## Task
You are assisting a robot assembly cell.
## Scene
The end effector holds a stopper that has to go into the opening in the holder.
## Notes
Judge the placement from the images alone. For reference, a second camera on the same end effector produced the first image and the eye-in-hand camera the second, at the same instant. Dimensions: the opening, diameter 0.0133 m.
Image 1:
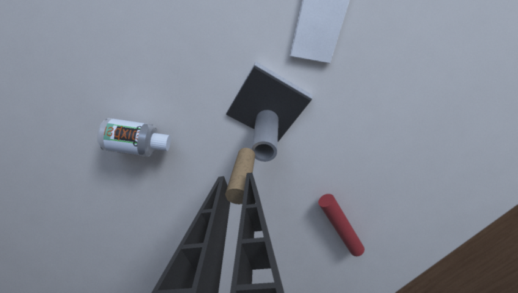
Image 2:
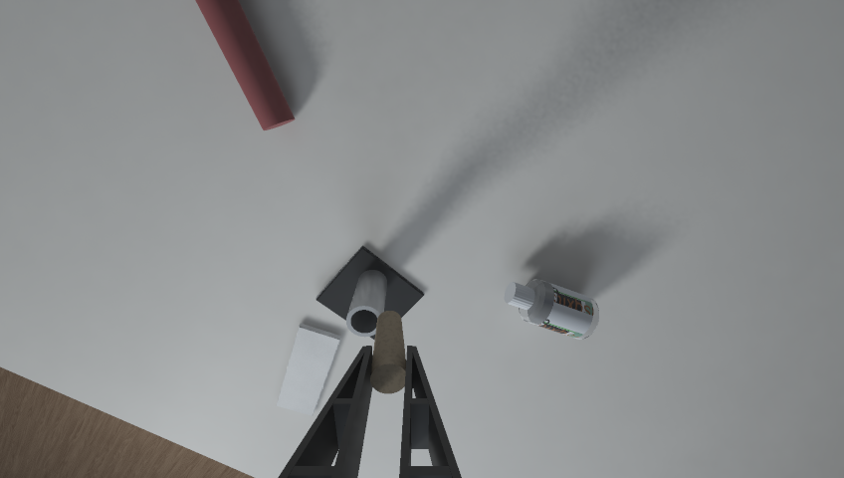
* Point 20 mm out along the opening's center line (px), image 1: [262, 171]
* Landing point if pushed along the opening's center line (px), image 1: [246, 154]

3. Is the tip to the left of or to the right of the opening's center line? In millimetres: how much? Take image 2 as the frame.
Right, 11.9 mm
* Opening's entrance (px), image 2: [364, 321]
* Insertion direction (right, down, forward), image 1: [0.07, -0.62, 0.78]

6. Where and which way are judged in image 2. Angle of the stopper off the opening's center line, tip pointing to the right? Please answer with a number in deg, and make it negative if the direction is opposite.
-2
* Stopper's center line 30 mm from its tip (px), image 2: [389, 364]
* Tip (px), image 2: [389, 321]
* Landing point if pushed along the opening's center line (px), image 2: [389, 320]

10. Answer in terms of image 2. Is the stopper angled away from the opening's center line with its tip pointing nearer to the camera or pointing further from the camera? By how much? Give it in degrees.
Further, 1°
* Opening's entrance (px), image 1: [264, 151]
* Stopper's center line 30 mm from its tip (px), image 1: [239, 186]
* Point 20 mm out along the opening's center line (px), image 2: [358, 349]
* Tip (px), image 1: [246, 154]
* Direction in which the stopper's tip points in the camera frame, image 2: [-0.09, -0.32, 0.94]
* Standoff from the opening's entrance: 0.4 mm

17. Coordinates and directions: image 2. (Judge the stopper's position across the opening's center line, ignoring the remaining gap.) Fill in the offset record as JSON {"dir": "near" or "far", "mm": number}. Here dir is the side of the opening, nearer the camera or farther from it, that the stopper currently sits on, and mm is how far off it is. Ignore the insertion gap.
{"dir": "near", "mm": 2.4}

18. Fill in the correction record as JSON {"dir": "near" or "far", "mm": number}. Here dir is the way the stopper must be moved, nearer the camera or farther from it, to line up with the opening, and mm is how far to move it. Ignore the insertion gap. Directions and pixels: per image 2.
{"dir": "far", "mm": 2.4}

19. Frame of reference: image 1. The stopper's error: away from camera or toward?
Away from the camera.
